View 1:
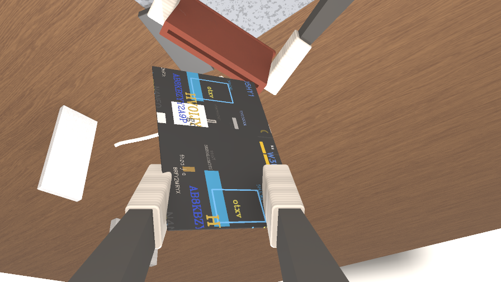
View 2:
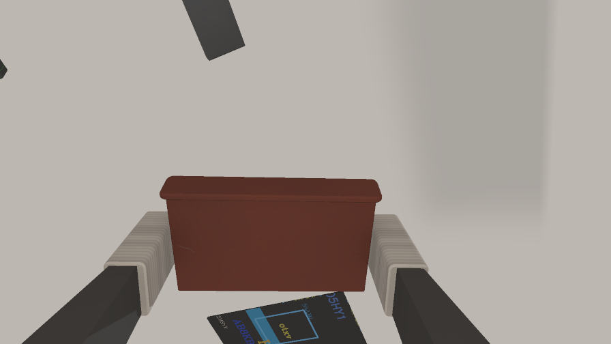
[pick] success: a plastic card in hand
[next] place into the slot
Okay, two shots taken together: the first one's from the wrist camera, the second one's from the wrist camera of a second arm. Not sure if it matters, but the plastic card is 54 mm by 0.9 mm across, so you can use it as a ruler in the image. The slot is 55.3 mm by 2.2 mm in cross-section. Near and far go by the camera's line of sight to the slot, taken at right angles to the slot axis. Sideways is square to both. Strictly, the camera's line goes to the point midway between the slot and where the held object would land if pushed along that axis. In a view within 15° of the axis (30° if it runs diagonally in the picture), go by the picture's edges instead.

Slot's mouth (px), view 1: [214, 59]
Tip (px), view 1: [206, 75]
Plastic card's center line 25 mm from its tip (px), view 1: [214, 110]
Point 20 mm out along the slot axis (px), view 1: [205, 79]
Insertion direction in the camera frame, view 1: [0.14, -0.66, 0.74]
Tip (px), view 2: [271, 304]
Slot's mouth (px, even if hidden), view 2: [272, 282]
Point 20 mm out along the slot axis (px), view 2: [272, 324]
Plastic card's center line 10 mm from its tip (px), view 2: [282, 324]
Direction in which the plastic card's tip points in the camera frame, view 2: [-0.36, -0.83, -0.41]
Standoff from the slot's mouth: 13 mm
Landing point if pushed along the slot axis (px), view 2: [271, 277]
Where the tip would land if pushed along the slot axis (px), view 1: [211, 62]
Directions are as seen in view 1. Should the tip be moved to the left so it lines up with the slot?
No
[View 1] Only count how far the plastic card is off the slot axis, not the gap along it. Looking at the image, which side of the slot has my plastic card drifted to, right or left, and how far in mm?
Left, 1 mm
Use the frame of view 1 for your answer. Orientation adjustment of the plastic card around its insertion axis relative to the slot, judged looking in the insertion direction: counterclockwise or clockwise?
clockwise
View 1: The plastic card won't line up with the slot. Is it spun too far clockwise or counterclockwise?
It's spun 9.9° too far counterclockwise.
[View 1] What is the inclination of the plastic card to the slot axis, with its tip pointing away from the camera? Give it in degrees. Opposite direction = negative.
-0.2
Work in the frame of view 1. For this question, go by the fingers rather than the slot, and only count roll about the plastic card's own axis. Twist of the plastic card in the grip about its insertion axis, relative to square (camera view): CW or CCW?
CW
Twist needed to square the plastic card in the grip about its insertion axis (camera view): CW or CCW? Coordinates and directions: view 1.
CCW
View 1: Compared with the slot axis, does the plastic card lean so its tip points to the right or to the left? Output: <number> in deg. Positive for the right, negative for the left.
-23.5
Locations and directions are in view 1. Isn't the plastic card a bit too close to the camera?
No
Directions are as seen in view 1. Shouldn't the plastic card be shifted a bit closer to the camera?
Yes
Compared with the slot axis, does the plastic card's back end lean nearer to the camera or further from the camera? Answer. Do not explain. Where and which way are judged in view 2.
Nearer
